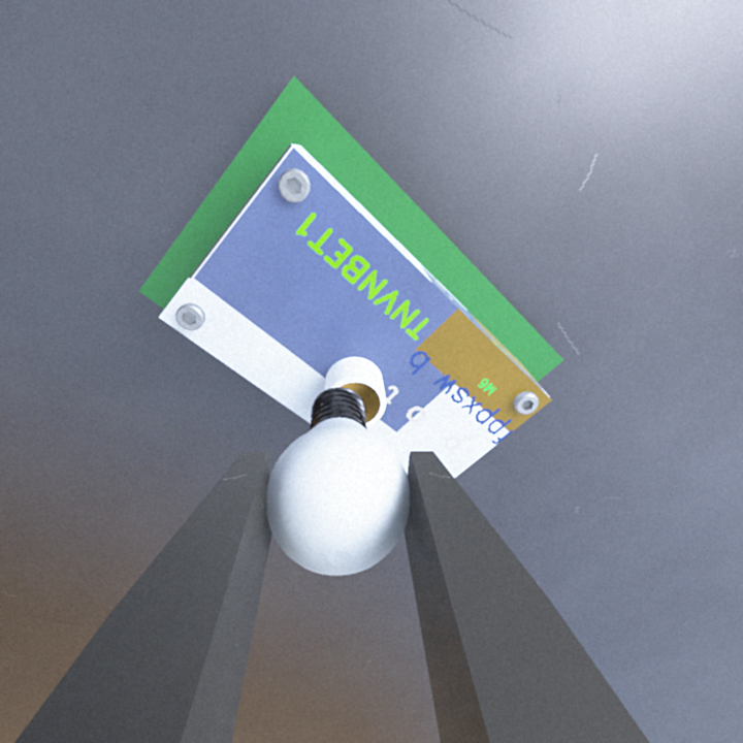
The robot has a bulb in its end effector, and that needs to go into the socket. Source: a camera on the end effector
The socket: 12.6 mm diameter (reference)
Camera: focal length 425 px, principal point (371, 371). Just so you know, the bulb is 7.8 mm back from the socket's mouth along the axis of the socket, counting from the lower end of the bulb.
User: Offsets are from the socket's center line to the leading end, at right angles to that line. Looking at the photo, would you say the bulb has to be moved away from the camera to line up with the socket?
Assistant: Yes
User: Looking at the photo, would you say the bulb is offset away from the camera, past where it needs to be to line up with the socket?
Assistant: No
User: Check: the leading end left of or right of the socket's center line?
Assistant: Left
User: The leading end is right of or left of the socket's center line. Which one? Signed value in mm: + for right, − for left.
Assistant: -3.9
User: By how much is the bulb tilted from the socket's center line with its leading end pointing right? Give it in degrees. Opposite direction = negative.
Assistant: -1
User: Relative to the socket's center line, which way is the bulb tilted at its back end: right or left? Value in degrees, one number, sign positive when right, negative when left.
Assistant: 1
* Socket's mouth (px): (355, 404)
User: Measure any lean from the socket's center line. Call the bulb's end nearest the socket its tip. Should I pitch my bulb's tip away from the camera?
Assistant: Yes.
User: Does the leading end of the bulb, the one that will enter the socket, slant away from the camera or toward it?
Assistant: toward
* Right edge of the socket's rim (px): (380, 404)
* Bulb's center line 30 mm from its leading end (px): (339, 513)
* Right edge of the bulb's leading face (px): (364, 407)
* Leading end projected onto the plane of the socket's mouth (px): (338, 390)
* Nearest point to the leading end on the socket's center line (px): (355, 422)
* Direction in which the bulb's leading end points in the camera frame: [-0.07, -0.48, 0.87]
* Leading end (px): (338, 408)
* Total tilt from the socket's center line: 2°
